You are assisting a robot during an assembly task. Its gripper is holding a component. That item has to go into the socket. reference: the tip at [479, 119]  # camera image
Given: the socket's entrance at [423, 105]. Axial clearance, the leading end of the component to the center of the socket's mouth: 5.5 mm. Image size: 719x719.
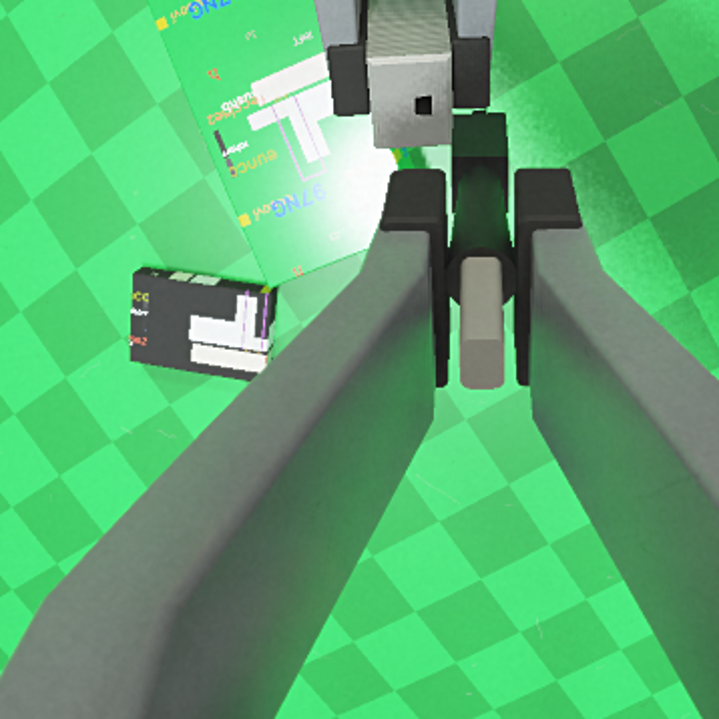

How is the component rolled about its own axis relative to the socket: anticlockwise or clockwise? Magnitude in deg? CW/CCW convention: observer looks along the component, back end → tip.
0°

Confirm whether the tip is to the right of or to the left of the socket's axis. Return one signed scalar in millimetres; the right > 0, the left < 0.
9.4

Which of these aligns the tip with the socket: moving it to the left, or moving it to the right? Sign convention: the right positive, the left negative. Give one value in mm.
-9.4

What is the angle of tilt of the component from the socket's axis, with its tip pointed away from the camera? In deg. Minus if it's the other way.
14

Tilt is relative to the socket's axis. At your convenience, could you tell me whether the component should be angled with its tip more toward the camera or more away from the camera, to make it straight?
Toward
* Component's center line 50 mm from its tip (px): [481, 259]
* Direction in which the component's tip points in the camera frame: [-0.01, -0.55, 0.84]
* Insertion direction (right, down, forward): [-0.09, -0.72, 0.68]
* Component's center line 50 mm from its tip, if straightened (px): [512, 329]
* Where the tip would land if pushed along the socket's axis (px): [476, 102]
